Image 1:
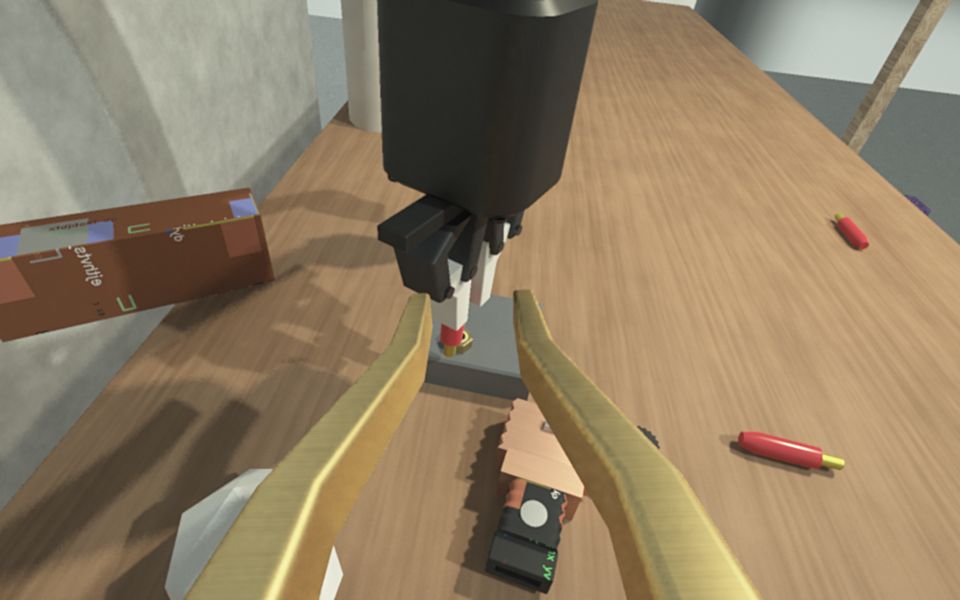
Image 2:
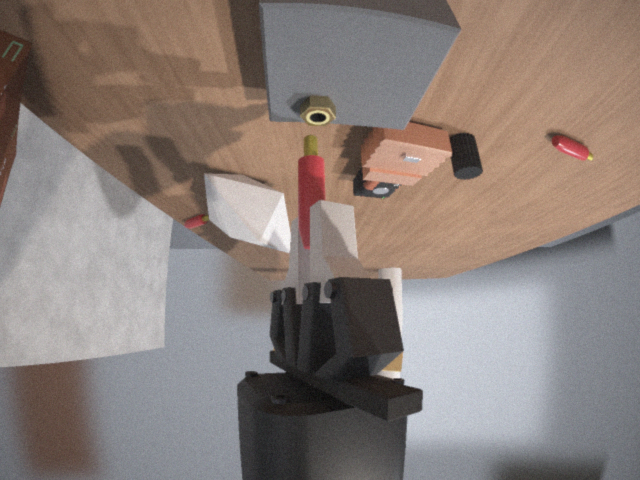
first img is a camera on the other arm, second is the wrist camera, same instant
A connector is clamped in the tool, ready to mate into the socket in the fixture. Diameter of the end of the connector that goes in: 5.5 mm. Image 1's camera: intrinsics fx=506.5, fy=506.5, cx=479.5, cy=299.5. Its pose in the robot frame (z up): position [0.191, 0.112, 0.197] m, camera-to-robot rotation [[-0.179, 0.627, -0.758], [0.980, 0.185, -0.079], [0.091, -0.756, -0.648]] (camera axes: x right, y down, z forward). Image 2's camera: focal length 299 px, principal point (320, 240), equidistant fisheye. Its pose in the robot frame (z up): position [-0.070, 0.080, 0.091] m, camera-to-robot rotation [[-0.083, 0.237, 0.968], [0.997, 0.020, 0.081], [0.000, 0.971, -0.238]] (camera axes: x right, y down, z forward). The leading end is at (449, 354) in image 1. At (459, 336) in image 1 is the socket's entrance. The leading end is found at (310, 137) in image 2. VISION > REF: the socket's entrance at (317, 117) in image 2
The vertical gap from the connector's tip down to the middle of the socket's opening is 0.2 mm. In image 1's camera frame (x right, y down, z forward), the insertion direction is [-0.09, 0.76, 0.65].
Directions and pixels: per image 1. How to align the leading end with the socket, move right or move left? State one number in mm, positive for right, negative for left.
4.0

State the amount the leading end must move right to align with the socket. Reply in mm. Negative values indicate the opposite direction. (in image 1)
4.0

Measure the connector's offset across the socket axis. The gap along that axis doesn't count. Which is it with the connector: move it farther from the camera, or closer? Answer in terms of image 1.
Move it farther from the camera, 12.6 mm.

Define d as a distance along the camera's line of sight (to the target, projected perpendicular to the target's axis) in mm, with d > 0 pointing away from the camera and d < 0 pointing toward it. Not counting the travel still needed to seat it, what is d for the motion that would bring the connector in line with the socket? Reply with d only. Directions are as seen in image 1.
12.6

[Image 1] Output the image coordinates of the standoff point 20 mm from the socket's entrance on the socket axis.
(462, 305)

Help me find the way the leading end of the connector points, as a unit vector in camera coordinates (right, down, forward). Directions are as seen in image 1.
[-0.12, 0.73, 0.67]

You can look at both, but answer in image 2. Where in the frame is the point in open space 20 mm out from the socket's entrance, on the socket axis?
(317, 165)

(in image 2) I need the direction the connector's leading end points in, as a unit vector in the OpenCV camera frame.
[-0.03, -0.98, 0.21]

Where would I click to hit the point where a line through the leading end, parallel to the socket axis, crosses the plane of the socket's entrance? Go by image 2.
(310, 136)

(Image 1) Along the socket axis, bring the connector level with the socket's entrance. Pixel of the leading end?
(449, 354)

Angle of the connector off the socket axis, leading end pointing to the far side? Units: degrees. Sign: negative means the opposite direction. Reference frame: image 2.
-1.7
